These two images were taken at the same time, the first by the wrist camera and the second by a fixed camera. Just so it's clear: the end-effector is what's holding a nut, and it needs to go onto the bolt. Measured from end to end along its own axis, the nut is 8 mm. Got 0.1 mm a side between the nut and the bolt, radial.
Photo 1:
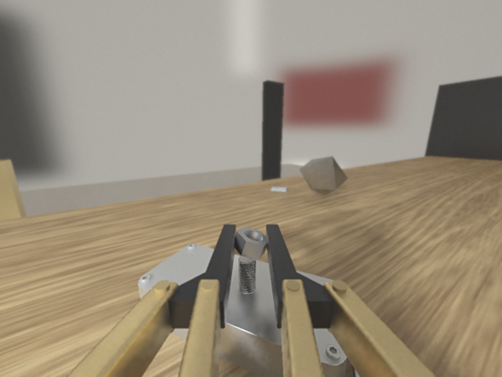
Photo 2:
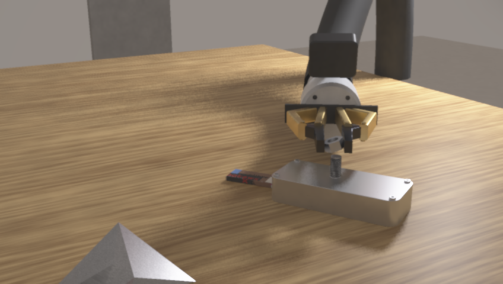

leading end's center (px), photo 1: (248, 249)
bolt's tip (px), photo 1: (247, 258)
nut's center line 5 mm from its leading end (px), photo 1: (251, 241)
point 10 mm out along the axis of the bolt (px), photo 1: (247, 241)
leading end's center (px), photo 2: (335, 148)
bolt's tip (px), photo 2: (336, 156)
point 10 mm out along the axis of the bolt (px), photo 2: (336, 145)
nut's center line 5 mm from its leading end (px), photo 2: (333, 143)
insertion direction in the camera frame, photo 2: [0.01, 0.95, 0.31]
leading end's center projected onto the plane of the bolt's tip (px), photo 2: (335, 155)
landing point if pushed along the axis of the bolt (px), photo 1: (248, 259)
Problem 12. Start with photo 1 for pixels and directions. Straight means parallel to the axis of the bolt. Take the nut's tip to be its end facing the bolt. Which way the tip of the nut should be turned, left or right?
It should be turned to the right.
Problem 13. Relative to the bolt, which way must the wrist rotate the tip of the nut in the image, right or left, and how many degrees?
Right, 19 degrees
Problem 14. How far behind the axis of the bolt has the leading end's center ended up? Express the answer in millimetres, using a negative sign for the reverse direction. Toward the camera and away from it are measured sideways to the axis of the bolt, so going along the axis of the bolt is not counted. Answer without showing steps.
-1.6
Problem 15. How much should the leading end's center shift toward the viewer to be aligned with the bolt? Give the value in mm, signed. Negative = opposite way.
-1.6
